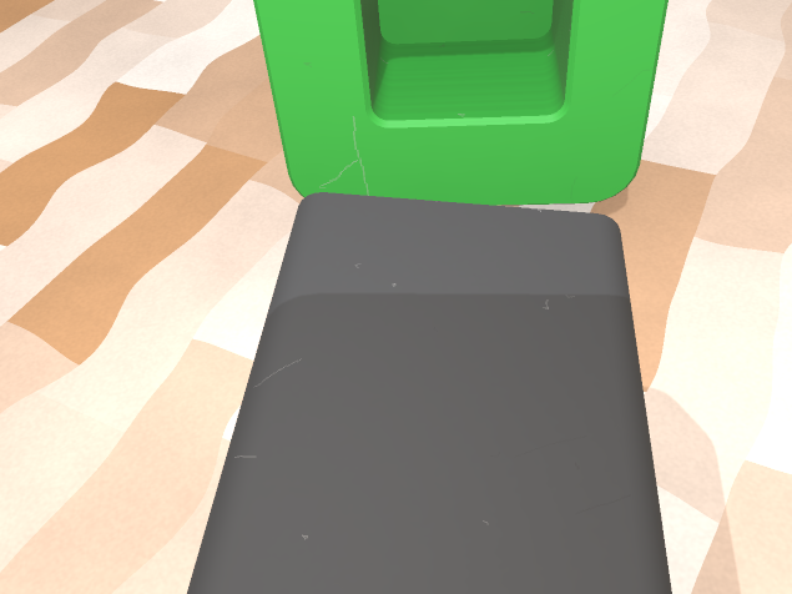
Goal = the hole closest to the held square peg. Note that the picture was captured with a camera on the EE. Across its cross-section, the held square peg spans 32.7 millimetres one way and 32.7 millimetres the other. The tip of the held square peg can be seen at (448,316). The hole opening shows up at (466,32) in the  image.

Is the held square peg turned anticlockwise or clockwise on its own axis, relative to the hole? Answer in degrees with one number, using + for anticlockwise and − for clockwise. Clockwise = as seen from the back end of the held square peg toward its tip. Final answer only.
-5
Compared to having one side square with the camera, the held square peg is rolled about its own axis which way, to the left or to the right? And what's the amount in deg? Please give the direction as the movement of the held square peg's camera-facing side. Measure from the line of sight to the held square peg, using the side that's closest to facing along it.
right, 1°
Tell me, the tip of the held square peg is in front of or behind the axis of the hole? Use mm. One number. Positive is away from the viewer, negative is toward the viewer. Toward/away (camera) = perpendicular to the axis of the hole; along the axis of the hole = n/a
3.2
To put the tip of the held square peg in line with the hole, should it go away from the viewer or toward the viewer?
toward
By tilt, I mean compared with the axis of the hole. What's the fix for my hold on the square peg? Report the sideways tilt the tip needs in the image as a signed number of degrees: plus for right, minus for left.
-3°
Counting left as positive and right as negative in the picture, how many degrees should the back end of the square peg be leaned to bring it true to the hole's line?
-3°
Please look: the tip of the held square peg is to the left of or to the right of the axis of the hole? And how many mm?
left, 2.8 mm
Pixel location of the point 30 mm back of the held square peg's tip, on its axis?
(430,563)
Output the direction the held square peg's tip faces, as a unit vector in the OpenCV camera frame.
[0.10, -0.70, 0.70]
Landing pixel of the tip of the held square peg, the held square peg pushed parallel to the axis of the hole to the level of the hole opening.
(449,51)
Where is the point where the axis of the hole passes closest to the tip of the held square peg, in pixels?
(473,296)
